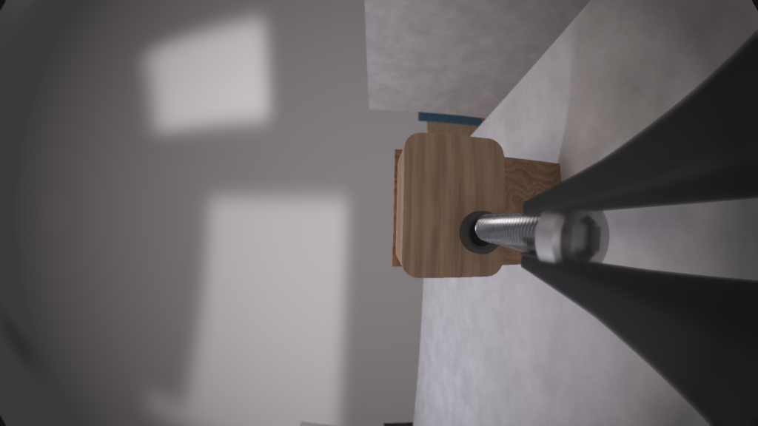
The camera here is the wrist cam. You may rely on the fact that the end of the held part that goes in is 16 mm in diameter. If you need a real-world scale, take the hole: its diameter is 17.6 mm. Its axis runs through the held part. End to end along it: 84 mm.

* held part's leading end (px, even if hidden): [487, 227]
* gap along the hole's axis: 12 mm
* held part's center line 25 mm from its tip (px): [505, 230]
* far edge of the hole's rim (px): [496, 234]
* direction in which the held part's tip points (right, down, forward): [0.03, 0.01, 1.00]
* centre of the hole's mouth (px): [483, 232]
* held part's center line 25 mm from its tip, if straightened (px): [507, 229]
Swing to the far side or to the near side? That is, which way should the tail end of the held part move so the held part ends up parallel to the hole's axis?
far side
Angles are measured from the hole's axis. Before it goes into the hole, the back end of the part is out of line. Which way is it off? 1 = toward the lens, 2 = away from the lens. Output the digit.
1
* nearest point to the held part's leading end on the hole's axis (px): [491, 233]
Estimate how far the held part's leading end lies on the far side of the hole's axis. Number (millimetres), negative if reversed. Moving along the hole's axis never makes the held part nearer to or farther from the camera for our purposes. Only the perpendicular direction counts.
-3
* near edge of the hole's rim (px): [470, 231]
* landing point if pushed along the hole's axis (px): [479, 227]
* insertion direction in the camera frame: [-0.01, 0.02, 1.00]
